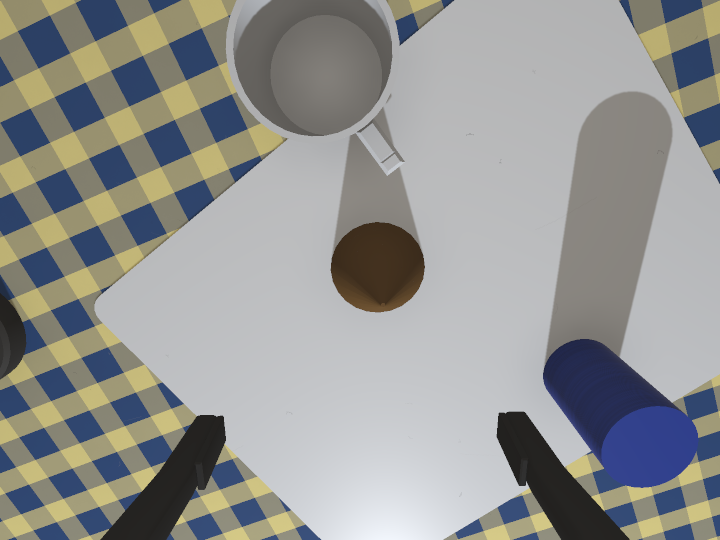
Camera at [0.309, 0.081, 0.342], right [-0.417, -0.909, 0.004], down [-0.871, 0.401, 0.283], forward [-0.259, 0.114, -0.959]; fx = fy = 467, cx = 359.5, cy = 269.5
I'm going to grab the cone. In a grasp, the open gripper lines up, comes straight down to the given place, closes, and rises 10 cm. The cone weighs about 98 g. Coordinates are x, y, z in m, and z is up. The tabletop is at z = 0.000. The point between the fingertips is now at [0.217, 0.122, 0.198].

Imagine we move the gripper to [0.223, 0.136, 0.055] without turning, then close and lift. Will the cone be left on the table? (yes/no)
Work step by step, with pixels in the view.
Open fingertips: [262, 294] and [411, 292]
Their height above the table: 0.055 m
Way in: clear.
The fingers overlap it by 0.023 m from their tips.
Width at the pads: 0.022 m
Once gripped, the pads press on it about 25° from head-on.
Weight: about 98 g
Center of mass: [378, 276], 0.000 m horizontally from the middle of where it's gripped
The pads can hold that.
Answer: no

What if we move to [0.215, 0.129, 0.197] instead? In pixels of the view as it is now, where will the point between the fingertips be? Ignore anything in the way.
[346, 435]

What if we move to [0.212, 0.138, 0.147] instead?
[333, 381]

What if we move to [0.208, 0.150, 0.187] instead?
[305, 451]

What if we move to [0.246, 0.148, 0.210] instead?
[251, 406]

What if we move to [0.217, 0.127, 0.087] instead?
[352, 313]

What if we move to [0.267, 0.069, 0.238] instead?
[481, 277]

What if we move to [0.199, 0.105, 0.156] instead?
[413, 386]
